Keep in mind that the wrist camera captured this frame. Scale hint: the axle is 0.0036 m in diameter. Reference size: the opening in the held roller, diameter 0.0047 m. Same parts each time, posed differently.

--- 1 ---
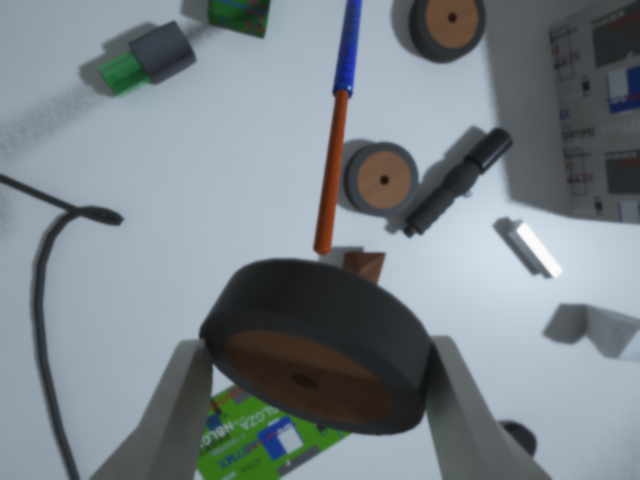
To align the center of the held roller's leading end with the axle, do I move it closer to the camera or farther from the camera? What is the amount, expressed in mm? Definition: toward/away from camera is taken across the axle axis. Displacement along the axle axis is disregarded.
closer, 1 mm

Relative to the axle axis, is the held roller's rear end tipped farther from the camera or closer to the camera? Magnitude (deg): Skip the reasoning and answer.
closer, 7°

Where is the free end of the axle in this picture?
(321, 252)

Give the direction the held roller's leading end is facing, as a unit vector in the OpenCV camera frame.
[0.31, -0.69, 0.65]

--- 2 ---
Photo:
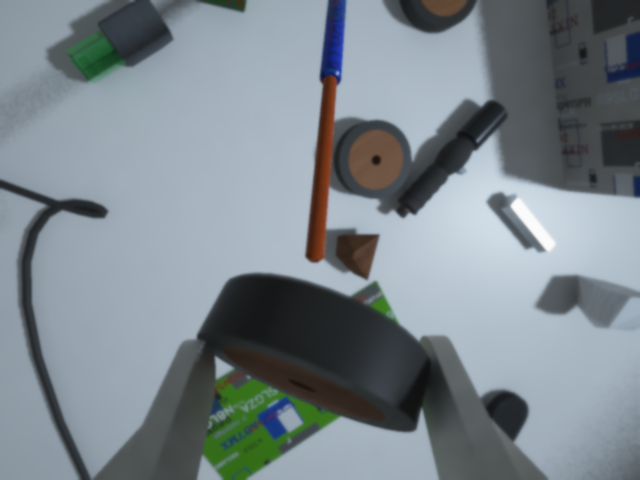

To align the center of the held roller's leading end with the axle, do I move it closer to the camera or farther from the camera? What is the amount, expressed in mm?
closer, 1 mm

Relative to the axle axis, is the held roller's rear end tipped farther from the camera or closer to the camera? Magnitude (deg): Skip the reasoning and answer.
farther, 1°

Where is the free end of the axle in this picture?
(314, 260)

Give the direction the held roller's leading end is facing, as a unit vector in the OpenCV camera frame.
[0.36, -0.80, 0.48]

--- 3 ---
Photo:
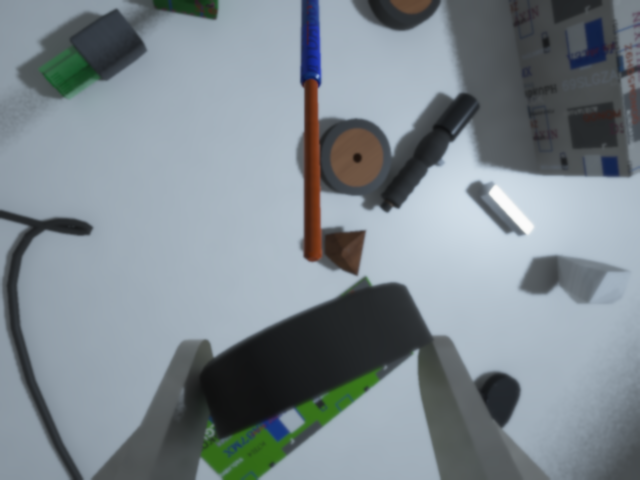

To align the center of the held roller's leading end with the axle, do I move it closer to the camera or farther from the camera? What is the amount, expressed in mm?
farther, 2 mm

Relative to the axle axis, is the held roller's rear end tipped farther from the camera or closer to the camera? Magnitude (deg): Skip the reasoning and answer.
farther, 10°

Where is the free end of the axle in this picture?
(312, 259)

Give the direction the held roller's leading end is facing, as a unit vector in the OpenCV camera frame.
[-0.40, -0.86, 0.32]

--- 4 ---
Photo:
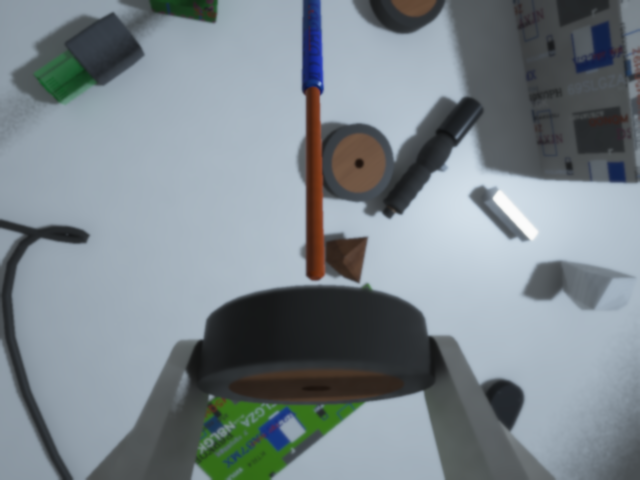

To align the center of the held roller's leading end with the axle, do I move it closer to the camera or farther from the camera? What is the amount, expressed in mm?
0 mm

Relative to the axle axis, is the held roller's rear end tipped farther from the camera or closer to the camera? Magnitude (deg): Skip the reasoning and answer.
0°

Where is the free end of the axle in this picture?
(315, 278)

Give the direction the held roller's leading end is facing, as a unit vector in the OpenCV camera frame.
[-0.02, -0.86, 0.51]
